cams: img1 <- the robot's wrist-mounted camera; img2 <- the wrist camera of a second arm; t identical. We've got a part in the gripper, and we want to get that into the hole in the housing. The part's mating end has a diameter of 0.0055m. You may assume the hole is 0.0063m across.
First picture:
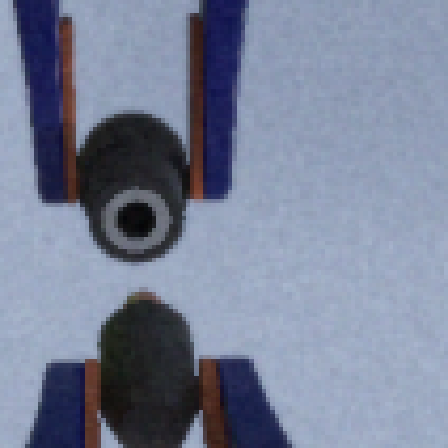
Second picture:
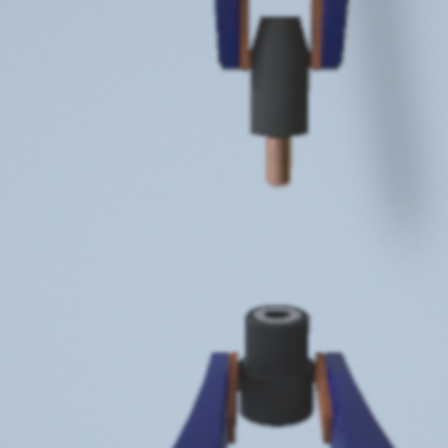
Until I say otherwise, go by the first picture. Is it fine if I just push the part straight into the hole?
Yes. It's lined up and straight, so push it straight in.
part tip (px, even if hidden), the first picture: (142, 305)
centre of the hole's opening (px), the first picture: (136, 220)
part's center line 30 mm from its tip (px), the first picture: (151, 415)
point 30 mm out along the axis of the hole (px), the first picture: (142, 307)
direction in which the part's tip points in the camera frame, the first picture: [-0.01, -0.46, 0.89]
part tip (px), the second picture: (278, 185)
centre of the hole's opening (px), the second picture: (277, 314)
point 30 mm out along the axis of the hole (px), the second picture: (278, 182)
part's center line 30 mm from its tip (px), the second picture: (280, 36)
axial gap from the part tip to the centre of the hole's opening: 29.4 mm
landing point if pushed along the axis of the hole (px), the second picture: (277, 314)
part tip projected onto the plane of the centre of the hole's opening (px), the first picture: (136, 220)
